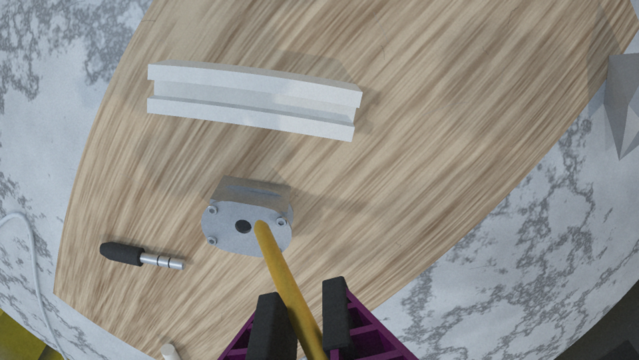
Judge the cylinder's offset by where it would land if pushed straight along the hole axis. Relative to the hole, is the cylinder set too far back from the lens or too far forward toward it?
Too far forward toward the lens, 9.5 mm.
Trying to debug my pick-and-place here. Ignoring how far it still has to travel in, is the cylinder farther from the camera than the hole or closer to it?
Closer
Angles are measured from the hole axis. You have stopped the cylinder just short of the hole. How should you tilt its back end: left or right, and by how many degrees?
Left, 18°
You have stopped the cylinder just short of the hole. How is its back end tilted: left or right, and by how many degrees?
Right, 18°
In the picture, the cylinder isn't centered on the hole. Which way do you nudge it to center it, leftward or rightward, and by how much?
Leftward, 6.1 mm
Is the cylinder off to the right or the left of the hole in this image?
The right
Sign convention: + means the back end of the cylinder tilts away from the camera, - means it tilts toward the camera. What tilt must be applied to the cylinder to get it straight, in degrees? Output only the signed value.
+10
